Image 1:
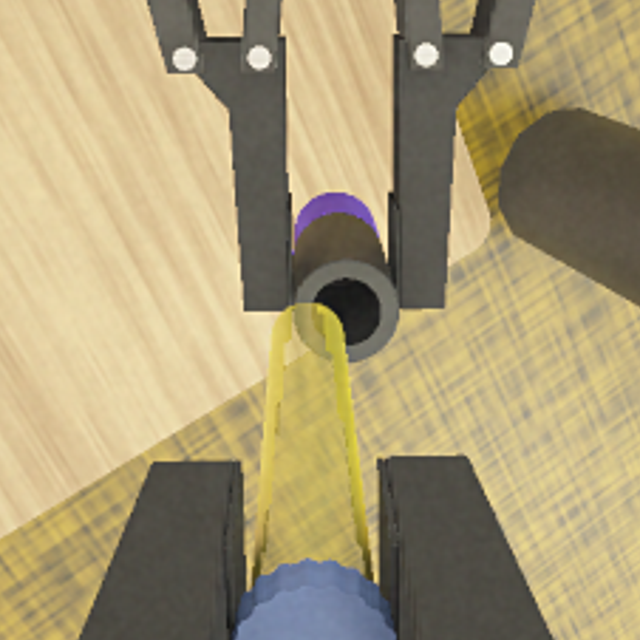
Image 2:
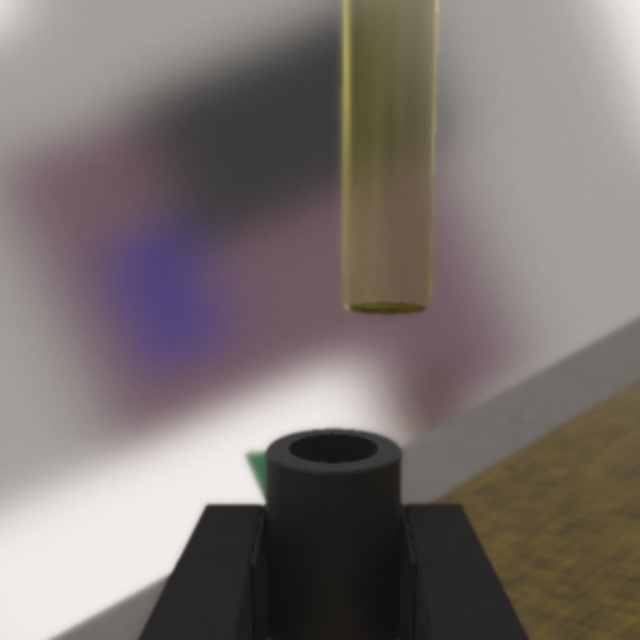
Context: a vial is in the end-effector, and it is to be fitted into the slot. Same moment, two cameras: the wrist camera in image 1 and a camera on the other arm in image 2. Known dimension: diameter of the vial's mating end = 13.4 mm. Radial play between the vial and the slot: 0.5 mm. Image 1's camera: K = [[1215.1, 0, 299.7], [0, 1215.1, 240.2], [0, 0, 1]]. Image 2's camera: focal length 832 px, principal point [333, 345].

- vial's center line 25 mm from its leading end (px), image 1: [308, 380]
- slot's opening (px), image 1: [346, 312]
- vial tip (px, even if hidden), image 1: [307, 336]
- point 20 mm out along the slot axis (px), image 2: [333, 325]
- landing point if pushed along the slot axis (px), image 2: [384, 452]
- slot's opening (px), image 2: [333, 447]
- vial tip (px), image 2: [386, 308]
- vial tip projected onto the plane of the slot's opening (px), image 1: [306, 303]
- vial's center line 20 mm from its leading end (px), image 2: [388, 174]
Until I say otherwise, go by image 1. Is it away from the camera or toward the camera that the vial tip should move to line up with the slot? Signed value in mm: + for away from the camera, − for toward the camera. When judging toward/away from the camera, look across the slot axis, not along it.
2.6
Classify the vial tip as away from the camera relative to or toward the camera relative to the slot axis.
toward
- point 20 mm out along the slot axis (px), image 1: [350, 341]
